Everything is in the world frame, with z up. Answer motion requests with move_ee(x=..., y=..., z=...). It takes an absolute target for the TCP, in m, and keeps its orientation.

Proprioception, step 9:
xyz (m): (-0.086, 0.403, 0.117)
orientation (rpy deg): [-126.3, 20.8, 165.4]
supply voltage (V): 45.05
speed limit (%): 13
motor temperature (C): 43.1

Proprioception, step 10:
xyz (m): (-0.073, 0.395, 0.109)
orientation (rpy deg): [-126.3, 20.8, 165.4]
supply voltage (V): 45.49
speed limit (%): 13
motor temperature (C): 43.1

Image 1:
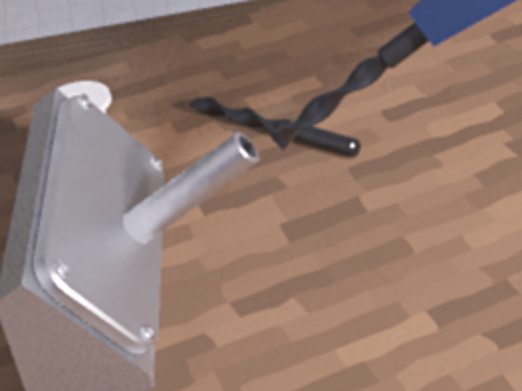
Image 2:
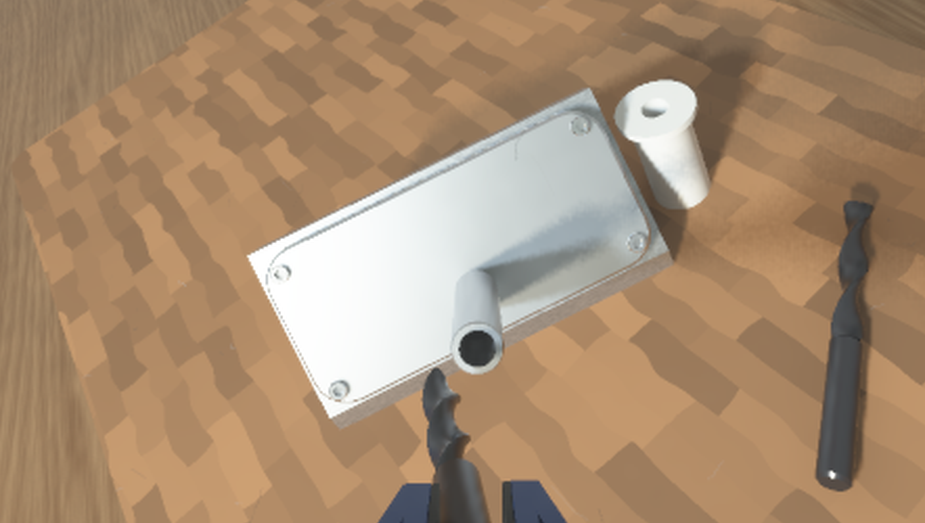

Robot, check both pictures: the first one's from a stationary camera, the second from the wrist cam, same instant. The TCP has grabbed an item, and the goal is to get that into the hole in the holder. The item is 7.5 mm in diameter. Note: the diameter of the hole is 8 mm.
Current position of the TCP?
(-0.073, 0.395, 0.109)

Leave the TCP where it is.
move_ee(x=-0.073, y=0.395, z=0.109)

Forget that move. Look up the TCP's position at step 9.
(-0.086, 0.403, 0.117)
